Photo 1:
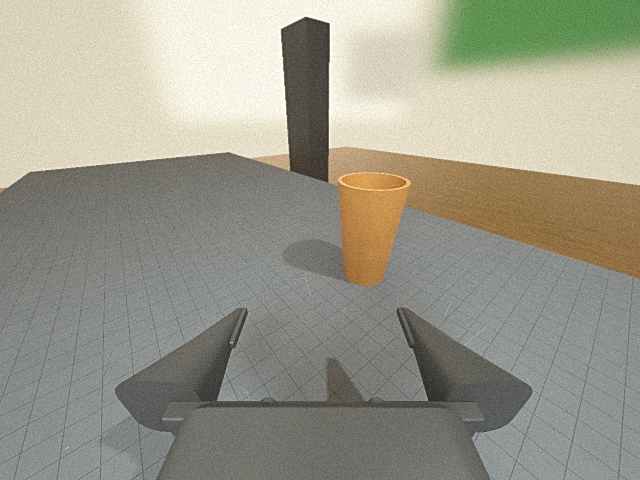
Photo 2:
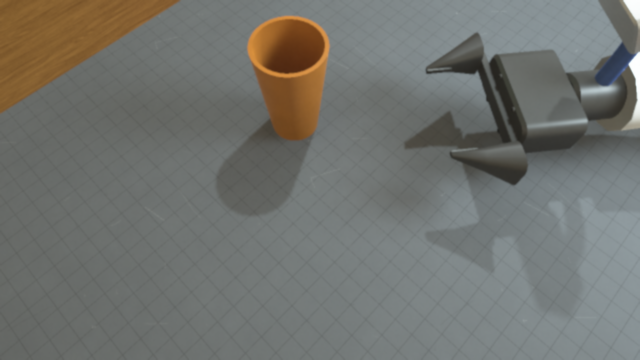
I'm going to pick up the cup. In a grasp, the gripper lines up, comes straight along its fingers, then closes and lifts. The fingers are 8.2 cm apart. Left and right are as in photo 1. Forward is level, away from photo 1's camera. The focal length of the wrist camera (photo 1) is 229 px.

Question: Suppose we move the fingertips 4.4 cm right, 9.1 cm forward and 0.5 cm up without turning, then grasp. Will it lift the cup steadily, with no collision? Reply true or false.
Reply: false
